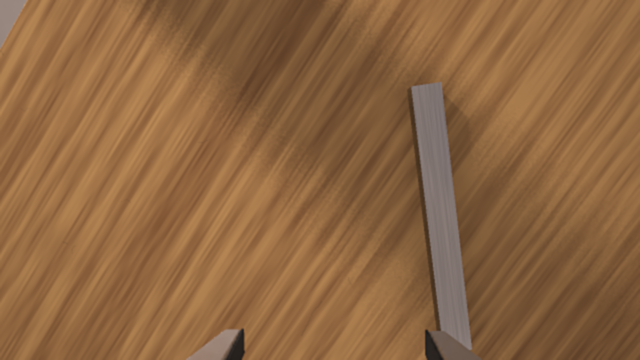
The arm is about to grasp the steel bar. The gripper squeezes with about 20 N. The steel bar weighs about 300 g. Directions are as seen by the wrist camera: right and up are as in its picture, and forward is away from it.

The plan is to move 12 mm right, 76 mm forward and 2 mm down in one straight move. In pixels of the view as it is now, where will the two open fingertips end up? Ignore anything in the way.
[298, 283] and [408, 283]

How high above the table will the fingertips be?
56 mm

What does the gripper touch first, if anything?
Nothing

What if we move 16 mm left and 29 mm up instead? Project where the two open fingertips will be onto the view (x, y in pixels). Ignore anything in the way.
[194, 245] and [373, 245]

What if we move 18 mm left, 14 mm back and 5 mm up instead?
[169, 342] and [371, 344]
